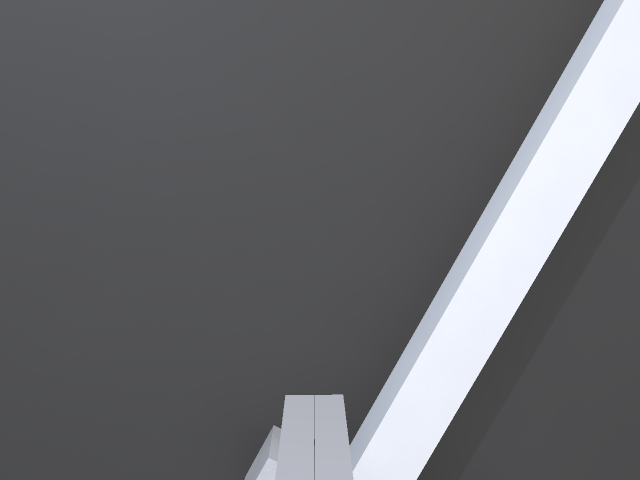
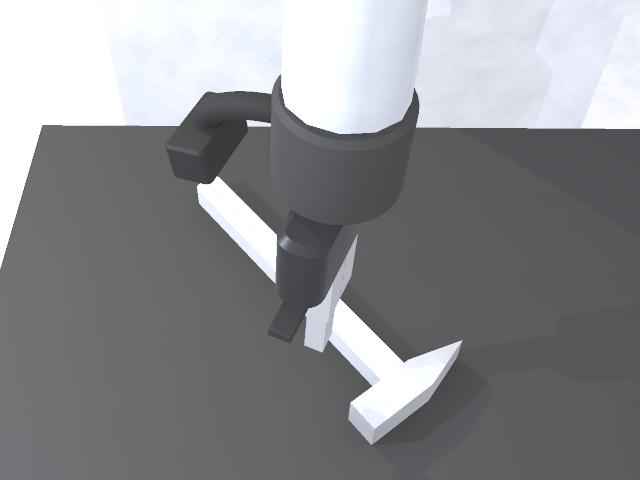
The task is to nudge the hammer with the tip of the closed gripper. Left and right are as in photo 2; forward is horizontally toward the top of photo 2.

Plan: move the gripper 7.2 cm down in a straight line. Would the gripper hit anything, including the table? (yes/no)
yes
